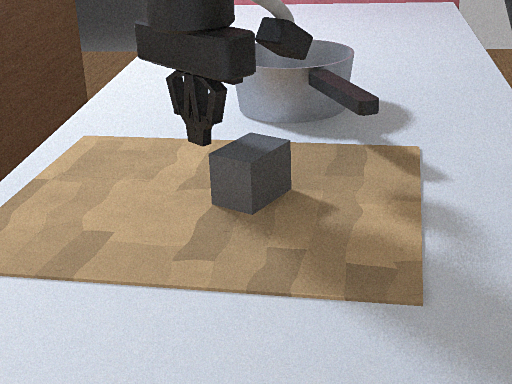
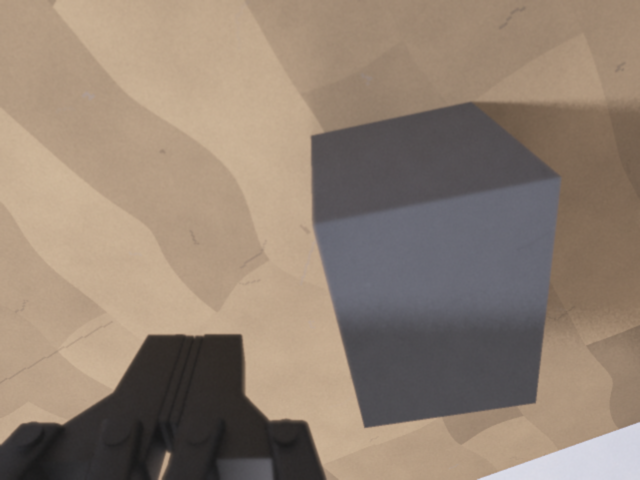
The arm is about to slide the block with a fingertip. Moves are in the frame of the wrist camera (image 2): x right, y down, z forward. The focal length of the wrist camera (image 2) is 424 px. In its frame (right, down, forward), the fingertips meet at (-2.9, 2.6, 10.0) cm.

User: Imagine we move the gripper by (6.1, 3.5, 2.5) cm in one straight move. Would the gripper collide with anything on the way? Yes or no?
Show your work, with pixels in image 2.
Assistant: Path of the gripper's tip: (197, 349) to (432, 448)
Height above the table: 4.1 cm to 4.1 cm
After 3.0 cm, a finger hits the block at (357, 402).
Answer: Yes

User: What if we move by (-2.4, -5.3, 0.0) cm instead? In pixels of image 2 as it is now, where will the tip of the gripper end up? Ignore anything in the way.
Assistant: (95, 124)

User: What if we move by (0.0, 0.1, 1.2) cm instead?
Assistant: (210, 341)

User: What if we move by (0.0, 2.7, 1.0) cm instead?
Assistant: (208, 444)
